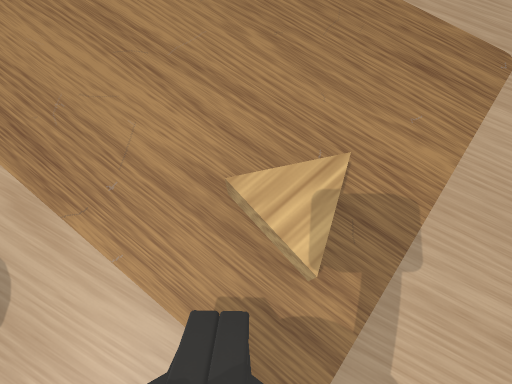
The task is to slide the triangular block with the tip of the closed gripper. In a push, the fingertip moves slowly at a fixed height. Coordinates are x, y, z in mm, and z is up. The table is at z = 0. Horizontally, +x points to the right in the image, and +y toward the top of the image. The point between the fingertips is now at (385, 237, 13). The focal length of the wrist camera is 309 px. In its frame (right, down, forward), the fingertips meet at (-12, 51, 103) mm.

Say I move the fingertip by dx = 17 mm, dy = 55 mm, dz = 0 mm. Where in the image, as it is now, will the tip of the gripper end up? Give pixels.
(269, 190)

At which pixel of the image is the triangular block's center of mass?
(294, 206)

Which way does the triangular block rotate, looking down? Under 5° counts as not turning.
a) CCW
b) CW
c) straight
b
